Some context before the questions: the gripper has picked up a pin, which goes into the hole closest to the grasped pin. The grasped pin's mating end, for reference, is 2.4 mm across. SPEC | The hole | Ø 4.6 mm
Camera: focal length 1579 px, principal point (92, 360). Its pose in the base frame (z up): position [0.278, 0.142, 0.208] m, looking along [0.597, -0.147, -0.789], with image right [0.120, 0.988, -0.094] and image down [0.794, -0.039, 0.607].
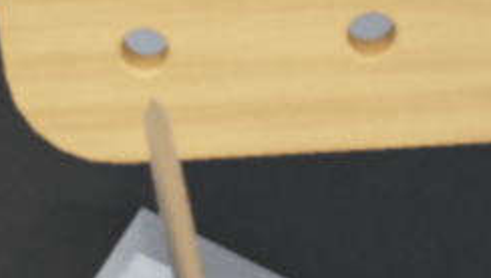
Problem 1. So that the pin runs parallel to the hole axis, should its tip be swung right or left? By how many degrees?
right, 8 degrees
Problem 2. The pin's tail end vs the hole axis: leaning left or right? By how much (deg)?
right, 8 degrees
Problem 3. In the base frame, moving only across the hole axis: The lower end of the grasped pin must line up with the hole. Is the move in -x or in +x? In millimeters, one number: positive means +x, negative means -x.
-0.2
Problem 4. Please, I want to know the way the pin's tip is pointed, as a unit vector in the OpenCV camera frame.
[-0.06, -0.58, 0.82]
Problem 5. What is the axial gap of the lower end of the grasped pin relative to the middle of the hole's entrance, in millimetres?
9.5 mm
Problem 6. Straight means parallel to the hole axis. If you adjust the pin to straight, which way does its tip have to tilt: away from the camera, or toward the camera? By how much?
Toward the camera, 3 degrees
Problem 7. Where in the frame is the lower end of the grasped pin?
(152, 99)
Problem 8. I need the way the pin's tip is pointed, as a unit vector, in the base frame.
[0.02, -0.16, -0.99]
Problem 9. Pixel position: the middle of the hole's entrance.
(143, 52)
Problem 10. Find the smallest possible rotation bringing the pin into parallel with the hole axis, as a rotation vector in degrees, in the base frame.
[9, 1, 0]
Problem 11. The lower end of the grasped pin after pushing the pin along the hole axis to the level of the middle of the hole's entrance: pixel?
(158, 52)
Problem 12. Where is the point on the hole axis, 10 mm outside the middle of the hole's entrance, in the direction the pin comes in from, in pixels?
(136, 101)
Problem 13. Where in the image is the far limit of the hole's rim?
(140, 73)
